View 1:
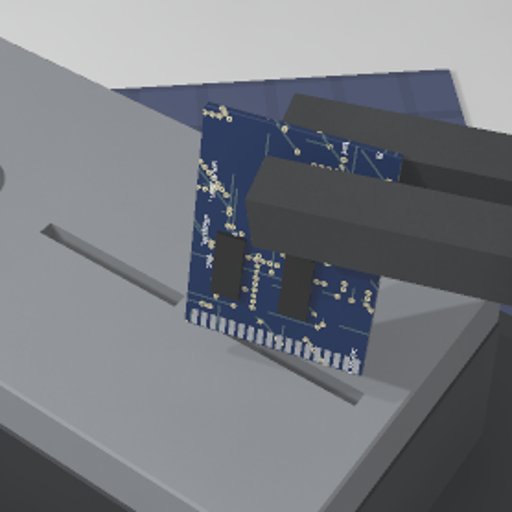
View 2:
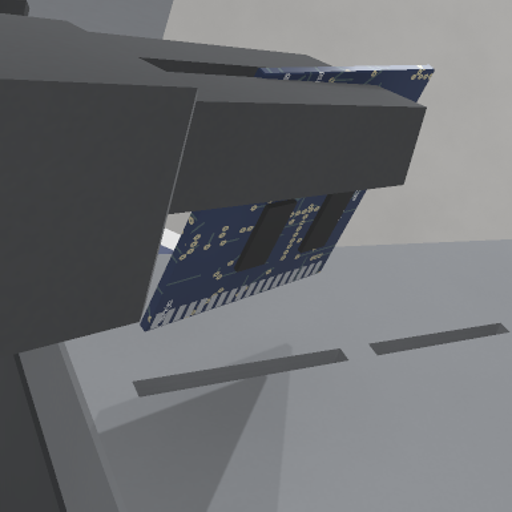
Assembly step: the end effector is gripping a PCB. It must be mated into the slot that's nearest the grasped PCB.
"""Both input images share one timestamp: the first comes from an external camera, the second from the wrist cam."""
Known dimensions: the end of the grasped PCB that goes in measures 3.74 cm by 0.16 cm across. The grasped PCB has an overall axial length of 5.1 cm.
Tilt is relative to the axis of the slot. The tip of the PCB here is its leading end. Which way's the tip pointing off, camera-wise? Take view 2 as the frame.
Away from the camera.
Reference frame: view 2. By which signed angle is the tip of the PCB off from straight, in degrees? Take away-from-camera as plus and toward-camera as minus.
+10°
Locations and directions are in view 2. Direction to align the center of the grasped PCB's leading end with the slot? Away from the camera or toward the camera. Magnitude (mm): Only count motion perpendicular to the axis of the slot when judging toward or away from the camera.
toward, 3.8 mm
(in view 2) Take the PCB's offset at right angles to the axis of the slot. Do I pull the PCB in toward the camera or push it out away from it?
Pull it in toward the camera, 3.8 mm.
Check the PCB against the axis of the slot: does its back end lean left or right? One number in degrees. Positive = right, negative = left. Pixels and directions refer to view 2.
7
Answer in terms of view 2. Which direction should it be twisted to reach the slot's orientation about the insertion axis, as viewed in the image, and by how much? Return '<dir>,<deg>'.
clockwise,16
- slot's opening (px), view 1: [279, 356]
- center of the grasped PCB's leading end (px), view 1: [272, 346]
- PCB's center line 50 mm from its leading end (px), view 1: [302, 132]
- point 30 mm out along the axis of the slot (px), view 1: [279, 256]
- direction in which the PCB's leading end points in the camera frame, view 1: [-0.11, 0.85, 0.52]
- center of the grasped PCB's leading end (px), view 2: [240, 296]
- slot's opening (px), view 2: [251, 369]
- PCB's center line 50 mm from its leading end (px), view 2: [357, 72]
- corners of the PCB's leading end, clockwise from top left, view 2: [139, 325], [314, 267], [319, 273], [144, 332]
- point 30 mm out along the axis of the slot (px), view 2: [302, 227]
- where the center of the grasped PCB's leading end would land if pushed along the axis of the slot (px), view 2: [222, 349]
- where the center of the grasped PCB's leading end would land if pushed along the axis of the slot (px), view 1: [273, 383]
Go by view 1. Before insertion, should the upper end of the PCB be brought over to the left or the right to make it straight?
left
